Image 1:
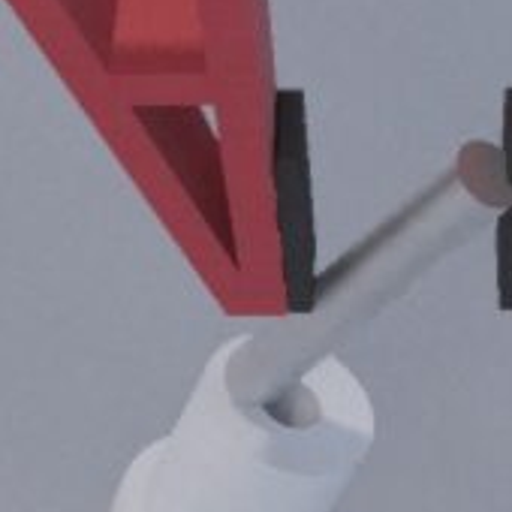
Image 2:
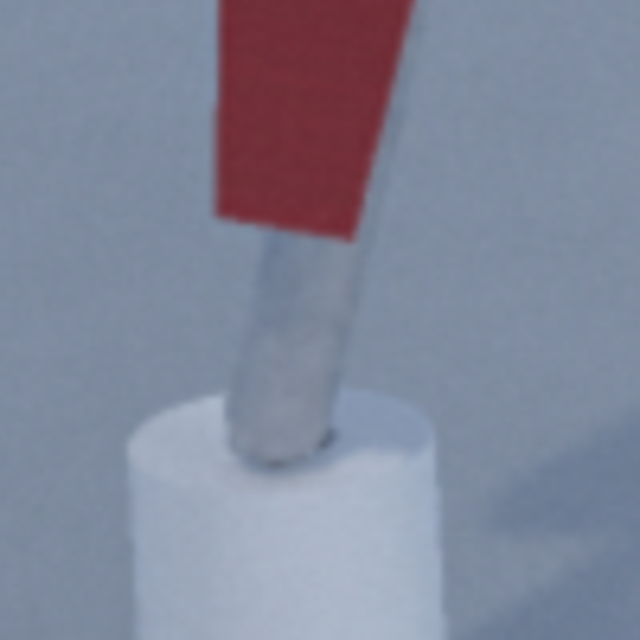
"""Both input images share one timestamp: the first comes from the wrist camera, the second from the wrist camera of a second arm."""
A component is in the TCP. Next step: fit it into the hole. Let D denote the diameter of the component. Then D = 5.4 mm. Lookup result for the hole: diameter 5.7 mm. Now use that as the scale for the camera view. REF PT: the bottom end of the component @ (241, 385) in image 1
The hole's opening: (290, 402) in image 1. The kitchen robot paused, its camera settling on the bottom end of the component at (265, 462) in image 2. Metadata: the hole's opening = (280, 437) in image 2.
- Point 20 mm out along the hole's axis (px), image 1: (381, 243)
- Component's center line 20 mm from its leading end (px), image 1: (356, 287)
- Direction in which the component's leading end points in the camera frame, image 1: [-0.52, 0.45, 0.73]
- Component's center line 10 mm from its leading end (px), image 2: (311, 268)
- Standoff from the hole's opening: 0.4 mm
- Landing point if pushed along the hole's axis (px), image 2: (266, 469)
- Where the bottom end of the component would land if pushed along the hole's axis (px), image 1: (240, 388)

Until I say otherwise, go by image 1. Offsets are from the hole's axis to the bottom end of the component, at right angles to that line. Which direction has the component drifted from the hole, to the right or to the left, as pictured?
It has drifted to the left.

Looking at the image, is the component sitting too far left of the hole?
Yes

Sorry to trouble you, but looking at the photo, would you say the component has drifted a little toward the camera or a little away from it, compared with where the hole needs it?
toward

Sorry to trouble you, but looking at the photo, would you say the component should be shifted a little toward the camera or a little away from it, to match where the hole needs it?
away

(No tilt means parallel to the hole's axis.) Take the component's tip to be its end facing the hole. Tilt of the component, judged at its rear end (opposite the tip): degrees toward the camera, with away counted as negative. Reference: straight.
12°

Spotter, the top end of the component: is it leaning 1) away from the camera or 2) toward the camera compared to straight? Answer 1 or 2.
2

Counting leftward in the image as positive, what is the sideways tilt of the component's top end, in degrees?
-12°

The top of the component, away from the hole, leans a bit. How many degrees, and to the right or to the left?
12° to the right
